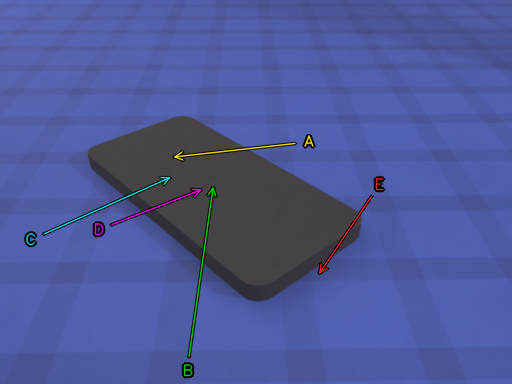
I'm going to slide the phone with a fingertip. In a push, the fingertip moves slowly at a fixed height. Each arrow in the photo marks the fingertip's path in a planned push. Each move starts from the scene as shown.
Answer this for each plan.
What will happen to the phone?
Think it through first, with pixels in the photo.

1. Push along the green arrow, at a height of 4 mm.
Center of mass: (212, 187)
Path: (188, 356) to (213, 187)
Looking along the push, its line passes 1 mm right of the center of mass.
The fingertip meets that side 47° from head-on, so it slides along it, and the force ends up right of the center of mass.
That turns it counterclockwise.
Answer: It slides, and turns counterclockwise by about 25° (seen from above).

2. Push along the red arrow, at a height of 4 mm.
Center of mass: (212, 187)
Path: (371, 196) to (319, 272)
Looking along the push, its line passes 68 mm left of the center of mass.
Pushing on the left turns it clockwise.
Answer: It slides, and turns clockwise by about 25° (seen from above).
